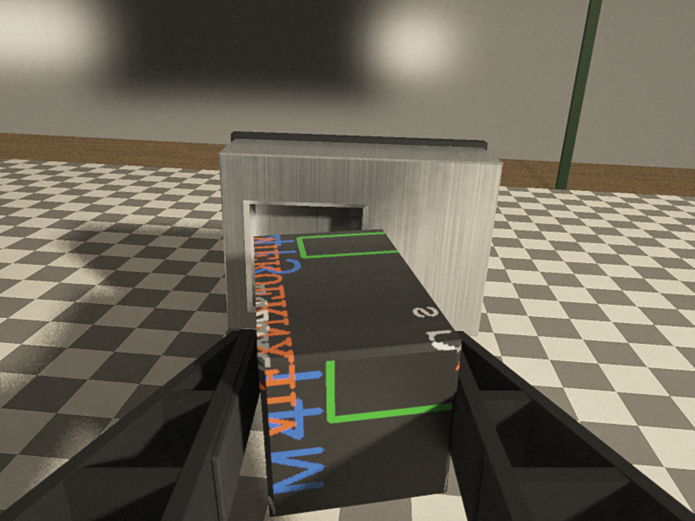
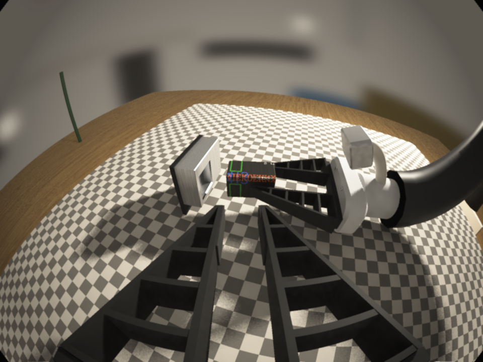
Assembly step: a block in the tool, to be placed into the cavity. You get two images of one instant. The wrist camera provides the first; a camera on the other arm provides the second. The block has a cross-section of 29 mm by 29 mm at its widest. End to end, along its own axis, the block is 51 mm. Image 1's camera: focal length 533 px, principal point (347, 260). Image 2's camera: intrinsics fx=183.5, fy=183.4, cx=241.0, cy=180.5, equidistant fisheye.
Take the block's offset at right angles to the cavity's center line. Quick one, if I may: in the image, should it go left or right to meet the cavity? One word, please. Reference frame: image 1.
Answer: left
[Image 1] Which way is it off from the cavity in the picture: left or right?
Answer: Right
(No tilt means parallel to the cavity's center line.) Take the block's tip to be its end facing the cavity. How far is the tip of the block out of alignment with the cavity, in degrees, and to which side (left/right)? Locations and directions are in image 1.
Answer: 10 degrees, left
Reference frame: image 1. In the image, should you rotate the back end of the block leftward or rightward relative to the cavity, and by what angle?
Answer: Leftward, 10°
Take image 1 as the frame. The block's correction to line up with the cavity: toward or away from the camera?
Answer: Away
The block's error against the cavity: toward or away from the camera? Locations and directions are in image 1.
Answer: Toward
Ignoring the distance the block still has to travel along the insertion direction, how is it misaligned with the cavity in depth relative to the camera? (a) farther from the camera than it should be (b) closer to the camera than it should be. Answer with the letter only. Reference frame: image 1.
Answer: b
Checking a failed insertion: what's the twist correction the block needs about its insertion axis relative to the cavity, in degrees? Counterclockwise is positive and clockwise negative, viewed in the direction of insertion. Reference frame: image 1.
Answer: -2°
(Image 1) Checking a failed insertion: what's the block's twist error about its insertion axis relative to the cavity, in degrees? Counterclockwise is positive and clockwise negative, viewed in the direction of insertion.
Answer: 2°
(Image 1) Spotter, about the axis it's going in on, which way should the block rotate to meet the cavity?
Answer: Clockwise
